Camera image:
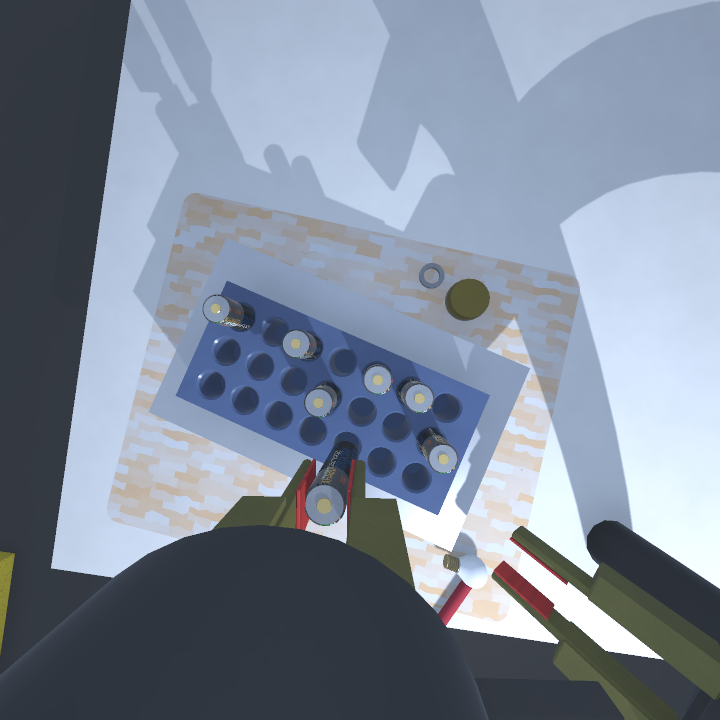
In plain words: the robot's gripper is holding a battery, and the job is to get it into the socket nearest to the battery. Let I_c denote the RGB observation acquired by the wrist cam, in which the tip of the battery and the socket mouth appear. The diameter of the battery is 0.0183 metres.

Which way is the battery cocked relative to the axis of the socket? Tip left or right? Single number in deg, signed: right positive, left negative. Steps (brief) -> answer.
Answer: Tip at [344, 454]
50 mm back along its center line: [330, 489]
If it were straight, that would be at [335, 489]
The difference has a component of 4.3 px left
At about 2.09 px/mm, that's 4.3 / 2.09 = 2.1 mm
Its tail end leans asin(2.1 / 50) = 2° that way, so its tip points right
=> +2

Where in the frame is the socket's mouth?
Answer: [346, 445]

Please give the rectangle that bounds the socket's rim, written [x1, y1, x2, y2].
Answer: [332, 432, 360, 459]

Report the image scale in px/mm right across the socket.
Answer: 1.4

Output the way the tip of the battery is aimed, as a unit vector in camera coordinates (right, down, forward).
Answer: [0.07, 0.03, 1.00]

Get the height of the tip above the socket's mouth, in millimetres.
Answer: 20.1 mm

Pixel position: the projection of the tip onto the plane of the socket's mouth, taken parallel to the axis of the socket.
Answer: [347, 445]
